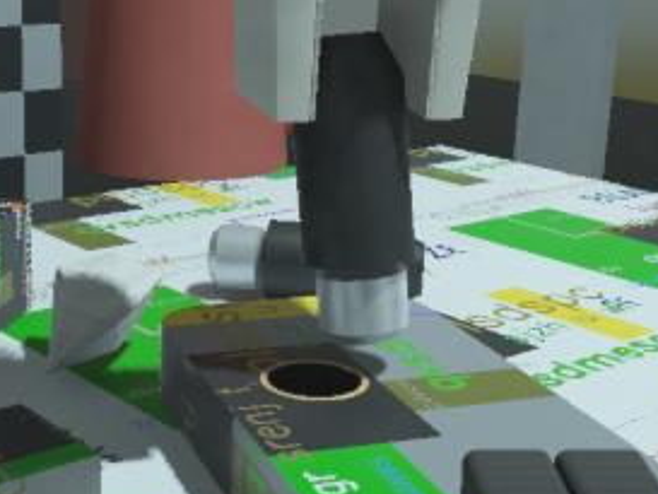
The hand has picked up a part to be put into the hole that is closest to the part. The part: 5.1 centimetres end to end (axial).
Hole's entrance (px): (314, 379)
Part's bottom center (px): (365, 336)
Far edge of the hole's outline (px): (315, 363)
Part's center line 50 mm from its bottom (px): (343, 43)
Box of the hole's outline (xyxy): [266, 362, 361, 397]
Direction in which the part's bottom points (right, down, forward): [0.09, 0.97, 0.20]
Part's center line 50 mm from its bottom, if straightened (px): (382, 44)
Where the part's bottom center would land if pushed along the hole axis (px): (363, 366)

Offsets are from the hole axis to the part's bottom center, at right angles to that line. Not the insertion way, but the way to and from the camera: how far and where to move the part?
7.8 mm closer to the camera

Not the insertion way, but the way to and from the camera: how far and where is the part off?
7.8 mm too far from the camera

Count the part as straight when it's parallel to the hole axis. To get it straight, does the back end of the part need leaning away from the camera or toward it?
Toward the camera

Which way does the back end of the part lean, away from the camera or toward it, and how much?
Away from the camera, 4 degrees.
